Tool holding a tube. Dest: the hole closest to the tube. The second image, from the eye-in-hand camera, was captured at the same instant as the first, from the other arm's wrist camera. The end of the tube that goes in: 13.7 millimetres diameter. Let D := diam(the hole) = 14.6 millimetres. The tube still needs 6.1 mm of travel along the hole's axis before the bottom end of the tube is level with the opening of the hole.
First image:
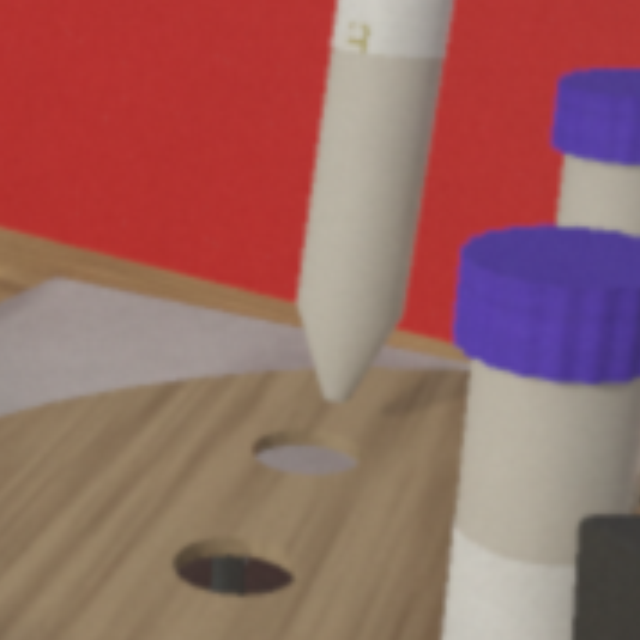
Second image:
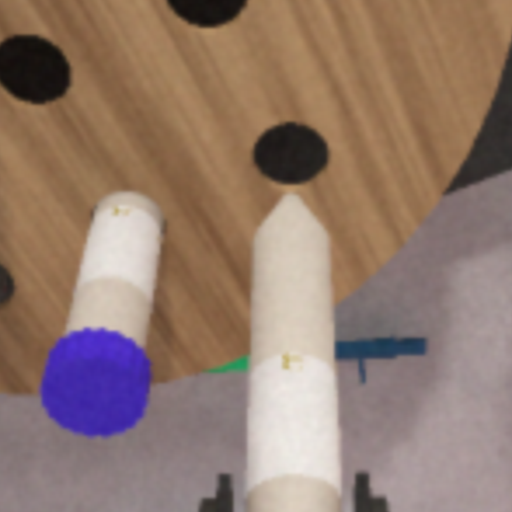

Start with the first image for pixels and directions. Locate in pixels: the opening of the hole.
[307, 451]
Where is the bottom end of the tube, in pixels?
[336, 398]
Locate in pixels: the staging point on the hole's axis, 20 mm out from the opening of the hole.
[316, 309]
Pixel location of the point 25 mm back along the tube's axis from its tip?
[363, 213]
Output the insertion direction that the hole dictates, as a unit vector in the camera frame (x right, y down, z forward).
[0.02, 0.92, 0.40]
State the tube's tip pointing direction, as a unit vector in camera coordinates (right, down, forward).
[-0.07, 0.94, 0.32]
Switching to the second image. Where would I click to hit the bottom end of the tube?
[290, 200]
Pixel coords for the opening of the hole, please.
[290, 157]
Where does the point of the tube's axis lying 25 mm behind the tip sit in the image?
[291, 293]
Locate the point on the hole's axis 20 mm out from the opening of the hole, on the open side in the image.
[291, 214]
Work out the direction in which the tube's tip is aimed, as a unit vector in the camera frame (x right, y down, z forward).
[0.01, -0.71, 0.70]
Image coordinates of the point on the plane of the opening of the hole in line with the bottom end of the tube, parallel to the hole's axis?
[290, 183]
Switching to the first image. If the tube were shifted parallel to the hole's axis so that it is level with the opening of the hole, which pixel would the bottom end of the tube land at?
[333, 439]
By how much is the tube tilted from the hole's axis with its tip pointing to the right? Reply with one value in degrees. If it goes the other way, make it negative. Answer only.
-4.3
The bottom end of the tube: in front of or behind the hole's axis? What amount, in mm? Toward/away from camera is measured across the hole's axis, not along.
4.6 mm behind
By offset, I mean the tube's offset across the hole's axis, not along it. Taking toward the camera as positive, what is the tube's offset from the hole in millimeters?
-4.6 mm
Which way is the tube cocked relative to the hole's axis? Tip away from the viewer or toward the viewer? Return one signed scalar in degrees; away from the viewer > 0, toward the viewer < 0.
-5.8
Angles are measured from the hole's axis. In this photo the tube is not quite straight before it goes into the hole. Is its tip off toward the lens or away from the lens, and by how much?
Toward the lens, 5.8°
